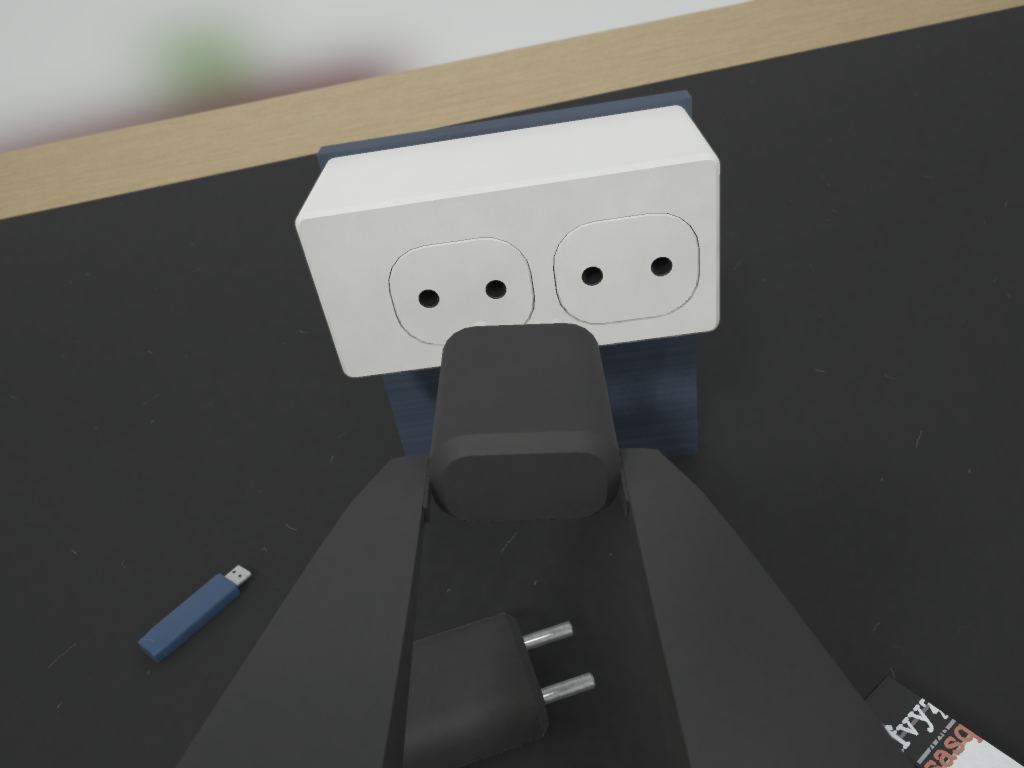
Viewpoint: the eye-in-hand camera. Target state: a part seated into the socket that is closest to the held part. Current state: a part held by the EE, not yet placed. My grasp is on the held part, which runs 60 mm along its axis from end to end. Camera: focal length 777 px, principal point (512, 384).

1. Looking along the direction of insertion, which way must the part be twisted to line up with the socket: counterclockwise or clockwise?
counterclockwise

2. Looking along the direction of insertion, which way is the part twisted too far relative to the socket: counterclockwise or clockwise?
clockwise

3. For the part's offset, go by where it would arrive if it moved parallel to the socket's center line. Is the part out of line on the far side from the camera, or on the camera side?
On the camera side, 4 mm.

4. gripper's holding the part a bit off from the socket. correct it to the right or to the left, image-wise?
to the left

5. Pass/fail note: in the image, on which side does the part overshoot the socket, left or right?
Right
